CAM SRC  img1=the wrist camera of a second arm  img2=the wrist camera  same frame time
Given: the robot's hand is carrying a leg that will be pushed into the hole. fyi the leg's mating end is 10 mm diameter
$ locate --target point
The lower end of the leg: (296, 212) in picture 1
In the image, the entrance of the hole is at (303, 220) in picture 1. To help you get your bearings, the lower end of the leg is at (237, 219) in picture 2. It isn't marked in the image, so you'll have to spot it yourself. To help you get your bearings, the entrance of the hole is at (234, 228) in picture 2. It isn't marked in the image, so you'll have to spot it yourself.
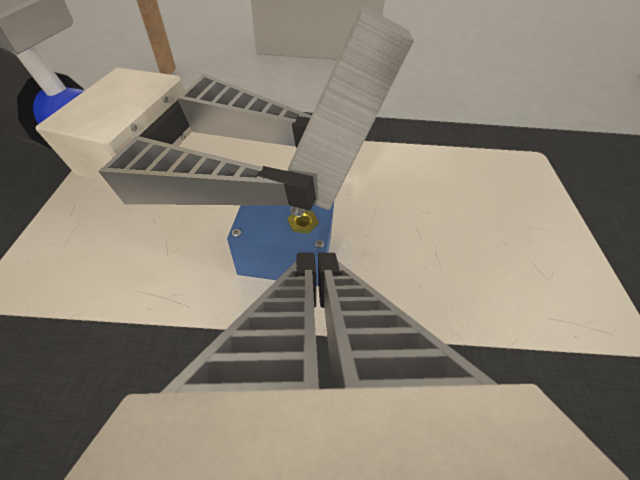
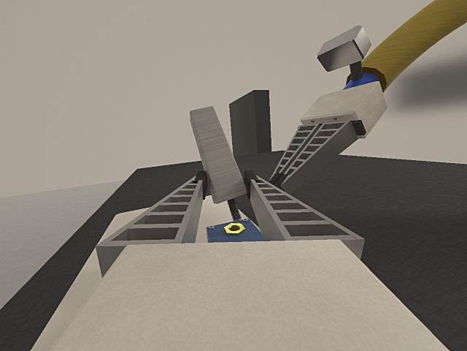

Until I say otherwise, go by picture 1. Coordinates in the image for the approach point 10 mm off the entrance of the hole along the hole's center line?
(303, 210)

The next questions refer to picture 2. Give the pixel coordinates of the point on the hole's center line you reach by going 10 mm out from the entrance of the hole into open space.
(233, 219)

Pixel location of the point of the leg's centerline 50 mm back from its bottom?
(222, 175)

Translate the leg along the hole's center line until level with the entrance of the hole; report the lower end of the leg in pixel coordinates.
(238, 229)

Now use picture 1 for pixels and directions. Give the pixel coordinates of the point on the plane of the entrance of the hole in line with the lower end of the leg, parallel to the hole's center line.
(297, 222)

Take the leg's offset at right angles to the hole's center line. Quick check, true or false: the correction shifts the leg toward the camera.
False

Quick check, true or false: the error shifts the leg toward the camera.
True

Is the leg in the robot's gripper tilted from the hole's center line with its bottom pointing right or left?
left

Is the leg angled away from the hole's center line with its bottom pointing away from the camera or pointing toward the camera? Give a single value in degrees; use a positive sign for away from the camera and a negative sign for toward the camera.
-6.4

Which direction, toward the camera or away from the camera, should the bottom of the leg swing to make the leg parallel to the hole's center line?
away

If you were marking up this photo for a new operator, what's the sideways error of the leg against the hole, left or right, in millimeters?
Left, 4.4 mm

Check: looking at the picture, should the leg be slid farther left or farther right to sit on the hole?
Farther right

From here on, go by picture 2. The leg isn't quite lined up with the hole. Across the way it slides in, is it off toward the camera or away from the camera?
toward

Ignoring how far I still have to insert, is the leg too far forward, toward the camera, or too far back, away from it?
It's too far forward.
